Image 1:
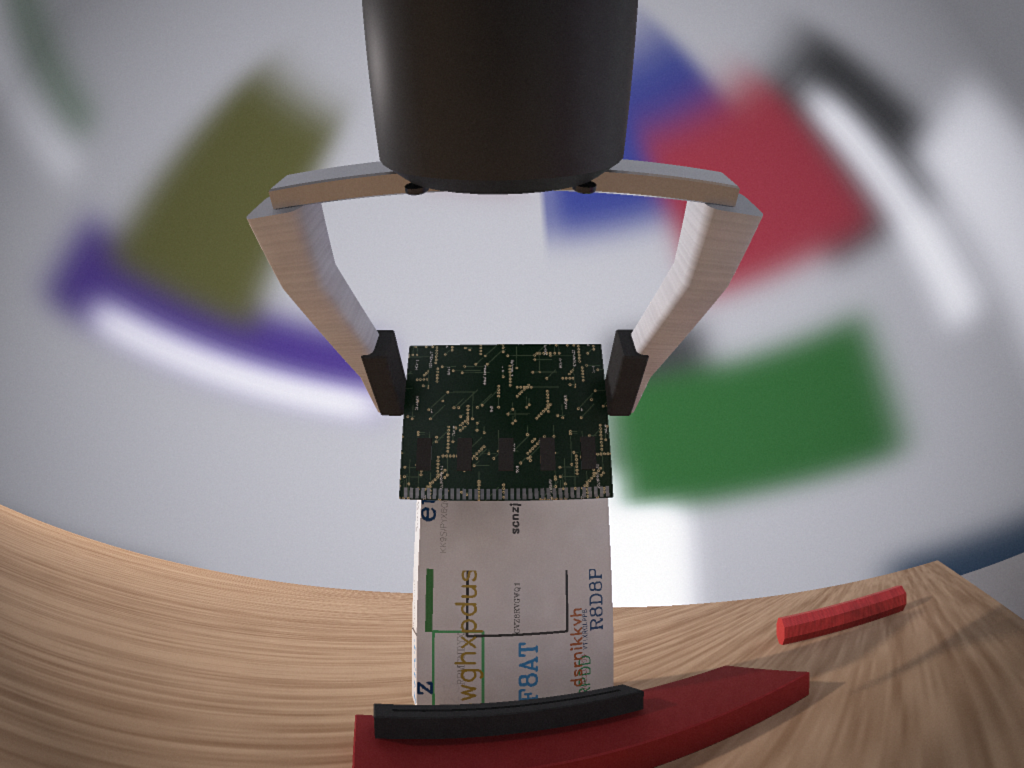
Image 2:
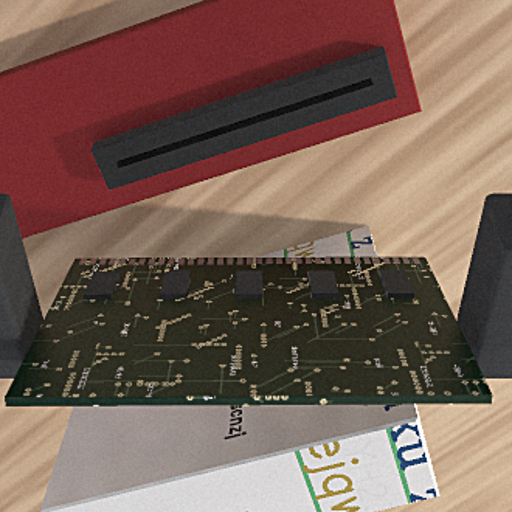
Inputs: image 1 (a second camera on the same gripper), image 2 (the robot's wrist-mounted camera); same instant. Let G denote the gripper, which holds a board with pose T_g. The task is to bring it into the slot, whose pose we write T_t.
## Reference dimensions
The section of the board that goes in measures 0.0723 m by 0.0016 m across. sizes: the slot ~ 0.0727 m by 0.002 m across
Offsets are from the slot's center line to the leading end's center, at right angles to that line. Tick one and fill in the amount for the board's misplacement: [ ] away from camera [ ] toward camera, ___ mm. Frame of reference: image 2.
Away from camera, 8 mm

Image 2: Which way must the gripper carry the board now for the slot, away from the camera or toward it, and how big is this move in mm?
Toward the camera, 8 mm.

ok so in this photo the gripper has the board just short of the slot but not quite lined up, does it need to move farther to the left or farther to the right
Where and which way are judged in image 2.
farther to the left

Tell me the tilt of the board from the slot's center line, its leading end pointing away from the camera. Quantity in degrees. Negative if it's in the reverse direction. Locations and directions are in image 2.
4.8

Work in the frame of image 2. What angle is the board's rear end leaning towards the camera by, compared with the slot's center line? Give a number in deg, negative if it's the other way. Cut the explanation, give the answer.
4.8

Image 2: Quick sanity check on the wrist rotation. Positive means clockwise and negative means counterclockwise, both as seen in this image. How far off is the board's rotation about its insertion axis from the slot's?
18.5°

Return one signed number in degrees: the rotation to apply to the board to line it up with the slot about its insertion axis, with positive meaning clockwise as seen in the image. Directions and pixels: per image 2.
-18.5

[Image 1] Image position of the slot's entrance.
(515, 706)

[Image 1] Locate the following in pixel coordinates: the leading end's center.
(505, 500)

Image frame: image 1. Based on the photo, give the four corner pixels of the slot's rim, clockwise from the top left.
(396, 709), (615, 689), (618, 691), (396, 711)

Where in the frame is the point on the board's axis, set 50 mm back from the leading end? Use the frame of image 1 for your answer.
(505, 362)

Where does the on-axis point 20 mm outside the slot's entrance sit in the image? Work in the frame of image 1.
(515, 645)

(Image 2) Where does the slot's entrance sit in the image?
(241, 124)

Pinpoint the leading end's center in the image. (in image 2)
(250, 260)

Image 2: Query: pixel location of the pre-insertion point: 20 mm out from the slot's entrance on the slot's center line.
(240, 148)

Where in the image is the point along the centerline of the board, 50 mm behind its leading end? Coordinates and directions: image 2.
(249, 378)

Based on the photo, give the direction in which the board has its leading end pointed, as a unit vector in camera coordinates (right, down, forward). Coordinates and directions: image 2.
[-0.01, -0.42, 0.91]

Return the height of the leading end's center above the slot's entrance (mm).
67 mm

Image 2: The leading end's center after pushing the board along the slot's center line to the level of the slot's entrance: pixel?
(253, 152)

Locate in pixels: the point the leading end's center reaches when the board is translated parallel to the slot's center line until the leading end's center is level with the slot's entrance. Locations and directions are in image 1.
(505, 699)

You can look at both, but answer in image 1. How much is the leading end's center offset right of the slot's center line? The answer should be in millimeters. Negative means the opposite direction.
-3

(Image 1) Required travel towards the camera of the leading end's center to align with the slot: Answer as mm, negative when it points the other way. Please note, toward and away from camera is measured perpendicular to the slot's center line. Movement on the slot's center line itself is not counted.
8

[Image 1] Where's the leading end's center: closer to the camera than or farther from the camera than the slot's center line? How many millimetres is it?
Farther, 8 mm
